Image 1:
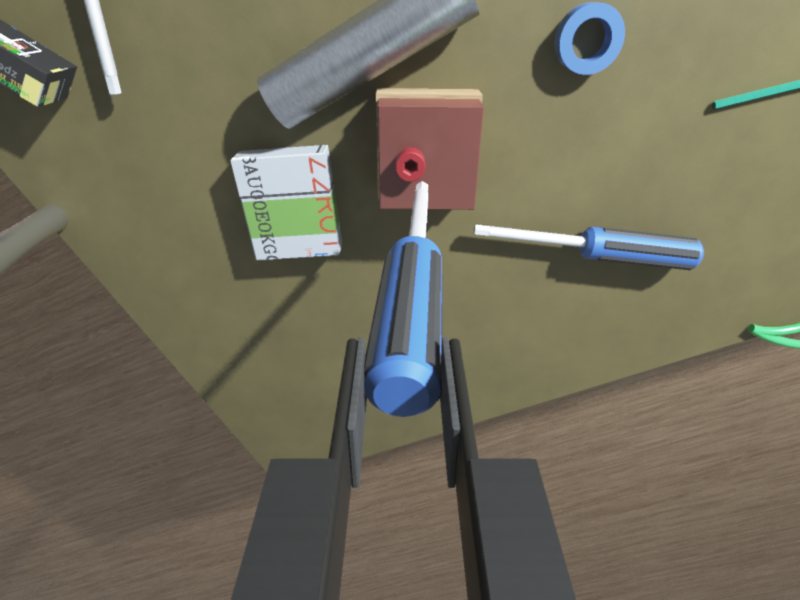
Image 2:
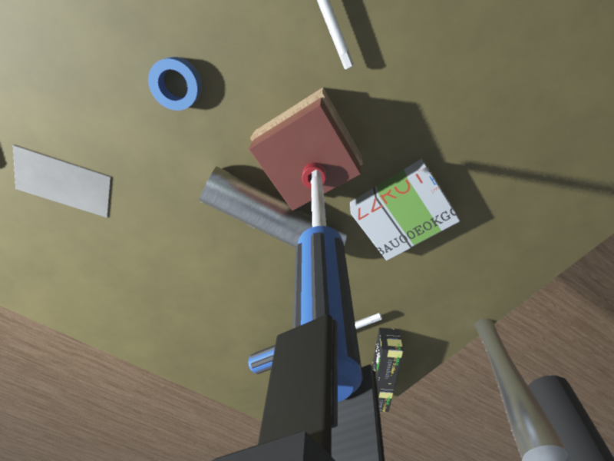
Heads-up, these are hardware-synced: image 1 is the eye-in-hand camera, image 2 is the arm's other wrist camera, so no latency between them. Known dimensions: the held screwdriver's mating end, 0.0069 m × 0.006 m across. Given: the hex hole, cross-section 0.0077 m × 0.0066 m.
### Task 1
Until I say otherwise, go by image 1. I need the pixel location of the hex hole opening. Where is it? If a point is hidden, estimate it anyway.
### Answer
(410, 167)
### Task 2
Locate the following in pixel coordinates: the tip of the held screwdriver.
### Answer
(422, 187)
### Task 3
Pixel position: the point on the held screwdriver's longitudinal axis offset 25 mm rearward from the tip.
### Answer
(420, 206)
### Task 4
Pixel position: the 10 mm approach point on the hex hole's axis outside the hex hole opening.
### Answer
(410, 173)
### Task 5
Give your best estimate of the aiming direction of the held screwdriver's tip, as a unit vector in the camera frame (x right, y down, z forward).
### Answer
[0.07, -0.56, 0.83]
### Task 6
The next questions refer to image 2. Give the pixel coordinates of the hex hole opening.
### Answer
(313, 178)
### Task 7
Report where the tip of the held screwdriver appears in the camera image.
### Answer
(316, 174)
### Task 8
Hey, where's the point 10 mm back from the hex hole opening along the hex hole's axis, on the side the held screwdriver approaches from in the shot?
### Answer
(313, 184)
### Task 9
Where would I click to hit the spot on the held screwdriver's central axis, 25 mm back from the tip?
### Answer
(317, 192)
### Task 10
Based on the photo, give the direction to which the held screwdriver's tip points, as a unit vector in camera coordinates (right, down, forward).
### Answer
[-0.01, -0.55, 0.84]
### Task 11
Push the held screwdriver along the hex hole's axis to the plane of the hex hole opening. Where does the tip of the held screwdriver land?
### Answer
(317, 166)
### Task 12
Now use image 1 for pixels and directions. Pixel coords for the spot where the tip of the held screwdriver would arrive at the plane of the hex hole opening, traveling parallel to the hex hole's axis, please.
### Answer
(421, 179)
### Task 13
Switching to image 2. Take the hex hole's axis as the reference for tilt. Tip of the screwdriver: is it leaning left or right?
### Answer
Left.
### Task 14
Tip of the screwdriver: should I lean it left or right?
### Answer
Right.
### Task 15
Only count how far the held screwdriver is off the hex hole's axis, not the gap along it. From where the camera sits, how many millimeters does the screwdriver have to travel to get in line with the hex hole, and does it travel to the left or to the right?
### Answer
1.5 mm, to the left
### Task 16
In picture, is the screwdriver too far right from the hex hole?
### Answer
Yes
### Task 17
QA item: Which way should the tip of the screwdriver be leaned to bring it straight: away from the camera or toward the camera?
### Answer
The tip should be leaned 1.9° away from the camera.
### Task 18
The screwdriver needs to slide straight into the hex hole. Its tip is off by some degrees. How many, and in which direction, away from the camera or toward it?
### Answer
1.9 degrees, toward the camera.
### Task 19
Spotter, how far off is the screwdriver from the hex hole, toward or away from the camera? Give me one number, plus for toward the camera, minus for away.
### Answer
+8.8 mm
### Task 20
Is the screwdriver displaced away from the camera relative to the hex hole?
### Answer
No
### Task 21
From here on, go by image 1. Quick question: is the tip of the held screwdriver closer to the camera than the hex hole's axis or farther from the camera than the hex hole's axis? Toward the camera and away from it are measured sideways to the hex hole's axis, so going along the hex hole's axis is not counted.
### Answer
farther
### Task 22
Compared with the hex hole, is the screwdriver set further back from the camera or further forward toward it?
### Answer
Further back
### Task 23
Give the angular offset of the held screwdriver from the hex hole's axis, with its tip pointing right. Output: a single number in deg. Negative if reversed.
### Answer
4.0
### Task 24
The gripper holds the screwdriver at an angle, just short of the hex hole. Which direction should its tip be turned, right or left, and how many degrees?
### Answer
Left, 4.0 degrees
